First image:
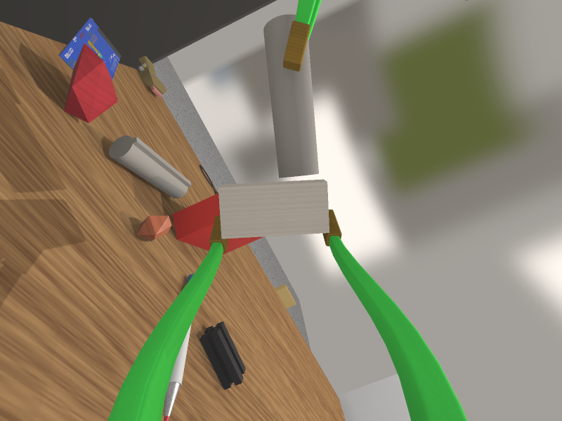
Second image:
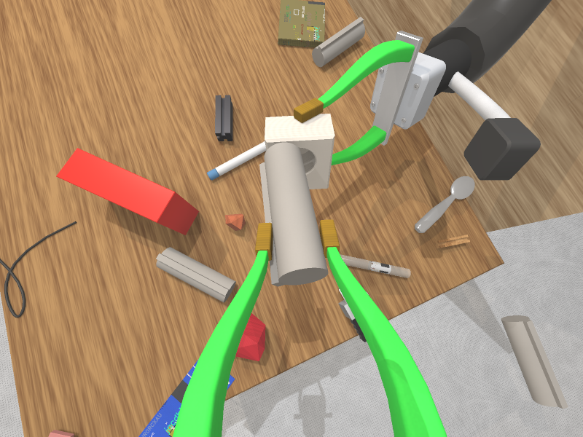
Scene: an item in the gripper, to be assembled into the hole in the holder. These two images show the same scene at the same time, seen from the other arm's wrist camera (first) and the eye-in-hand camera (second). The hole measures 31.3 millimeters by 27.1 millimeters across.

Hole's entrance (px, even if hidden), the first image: (282, 184)
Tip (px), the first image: (298, 175)
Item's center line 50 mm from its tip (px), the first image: (291, 95)
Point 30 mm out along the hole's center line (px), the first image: (279, 135)
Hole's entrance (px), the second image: (298, 162)
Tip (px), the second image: (282, 157)
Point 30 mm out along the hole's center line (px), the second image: (300, 192)
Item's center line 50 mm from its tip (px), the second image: (292, 216)
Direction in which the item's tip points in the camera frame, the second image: [-0.14, -0.85, 0.51]
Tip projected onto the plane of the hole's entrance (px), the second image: (282, 151)
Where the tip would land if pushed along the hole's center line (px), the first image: (299, 184)
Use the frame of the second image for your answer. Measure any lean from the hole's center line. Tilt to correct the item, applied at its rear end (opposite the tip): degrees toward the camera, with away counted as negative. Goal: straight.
3°
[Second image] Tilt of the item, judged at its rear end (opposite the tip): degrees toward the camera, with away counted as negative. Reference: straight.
-3°
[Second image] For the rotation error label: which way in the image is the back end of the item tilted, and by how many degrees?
Right, 6°
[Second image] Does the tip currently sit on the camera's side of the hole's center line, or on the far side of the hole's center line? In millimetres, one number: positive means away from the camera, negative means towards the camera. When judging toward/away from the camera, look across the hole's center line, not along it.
-11.6
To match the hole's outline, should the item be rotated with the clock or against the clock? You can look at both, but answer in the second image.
with
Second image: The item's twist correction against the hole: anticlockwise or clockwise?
The twist correction is clockwise.
